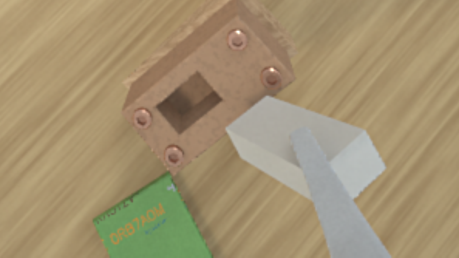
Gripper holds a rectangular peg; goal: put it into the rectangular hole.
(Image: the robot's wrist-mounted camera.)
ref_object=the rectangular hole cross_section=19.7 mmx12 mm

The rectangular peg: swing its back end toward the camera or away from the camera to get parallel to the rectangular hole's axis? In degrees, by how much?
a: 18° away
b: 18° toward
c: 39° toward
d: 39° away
a

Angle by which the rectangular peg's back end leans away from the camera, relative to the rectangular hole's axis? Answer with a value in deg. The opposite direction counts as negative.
-18

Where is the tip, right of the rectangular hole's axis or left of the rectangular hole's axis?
Right

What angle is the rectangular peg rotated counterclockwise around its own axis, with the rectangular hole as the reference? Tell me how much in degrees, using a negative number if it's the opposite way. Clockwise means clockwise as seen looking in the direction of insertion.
-14

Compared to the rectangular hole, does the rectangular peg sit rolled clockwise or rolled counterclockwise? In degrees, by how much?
Clockwise, 14°

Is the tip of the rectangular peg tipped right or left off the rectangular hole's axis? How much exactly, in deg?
Left, 27°

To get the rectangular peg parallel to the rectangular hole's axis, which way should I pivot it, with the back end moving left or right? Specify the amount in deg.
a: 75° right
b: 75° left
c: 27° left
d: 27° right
c
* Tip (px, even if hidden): (253, 125)
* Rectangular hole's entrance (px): (188, 104)
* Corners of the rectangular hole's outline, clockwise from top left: (154, 107), (197, 72), (223, 101), (179, 136)
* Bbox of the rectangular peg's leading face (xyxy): [226, 98, 278, 153]
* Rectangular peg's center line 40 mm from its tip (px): (339, 166)
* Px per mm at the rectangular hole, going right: 3.0
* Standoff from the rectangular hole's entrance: 8.1 mm
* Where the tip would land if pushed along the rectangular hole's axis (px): (251, 112)
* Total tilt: 32°
